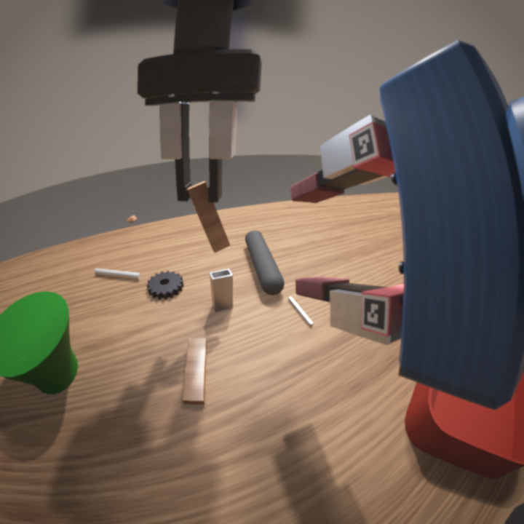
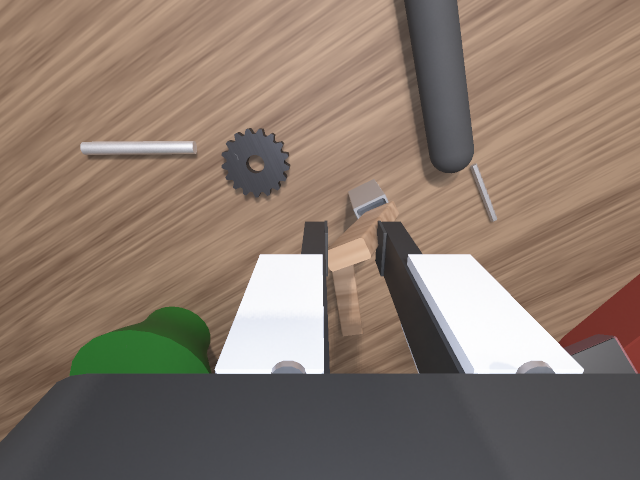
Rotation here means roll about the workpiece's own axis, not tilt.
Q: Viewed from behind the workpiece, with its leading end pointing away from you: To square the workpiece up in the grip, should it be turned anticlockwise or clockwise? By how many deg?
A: 28° clockwise
